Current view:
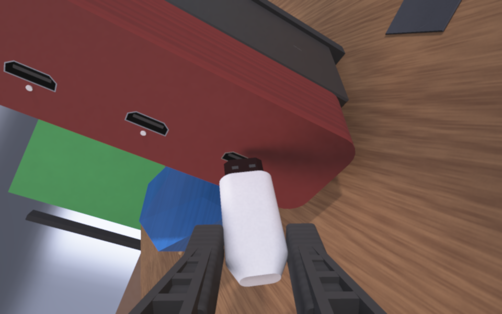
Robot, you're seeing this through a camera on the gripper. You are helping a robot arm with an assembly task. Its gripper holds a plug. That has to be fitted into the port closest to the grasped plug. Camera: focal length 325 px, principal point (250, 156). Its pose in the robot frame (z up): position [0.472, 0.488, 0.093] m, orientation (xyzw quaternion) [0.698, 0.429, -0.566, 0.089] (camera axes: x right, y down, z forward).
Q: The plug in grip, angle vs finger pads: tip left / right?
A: Left

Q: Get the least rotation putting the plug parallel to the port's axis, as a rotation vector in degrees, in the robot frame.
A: [0, -7, -2]

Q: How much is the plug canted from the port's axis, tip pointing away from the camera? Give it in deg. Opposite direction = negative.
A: -1

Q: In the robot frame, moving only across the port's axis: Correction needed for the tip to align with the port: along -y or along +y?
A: -y

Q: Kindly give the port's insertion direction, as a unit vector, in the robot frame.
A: [-1.00, -0.02, 0.00]

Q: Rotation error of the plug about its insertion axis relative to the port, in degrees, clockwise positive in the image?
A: -31

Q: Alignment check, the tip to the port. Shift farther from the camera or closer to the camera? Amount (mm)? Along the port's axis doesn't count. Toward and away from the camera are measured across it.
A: Farther, 6.1 mm

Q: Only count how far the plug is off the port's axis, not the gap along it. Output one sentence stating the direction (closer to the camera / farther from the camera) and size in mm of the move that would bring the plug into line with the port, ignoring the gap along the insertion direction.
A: Move it 6.1 mm farther from the camera.

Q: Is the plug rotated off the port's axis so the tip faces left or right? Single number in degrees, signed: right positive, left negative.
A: -7
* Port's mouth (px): (241, 160)
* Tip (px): (242, 162)
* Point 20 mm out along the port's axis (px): (239, 200)
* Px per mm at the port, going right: 2.5
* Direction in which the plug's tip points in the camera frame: [-0.13, -0.70, 0.70]
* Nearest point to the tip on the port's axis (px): (240, 173)
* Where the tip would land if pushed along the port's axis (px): (242, 149)
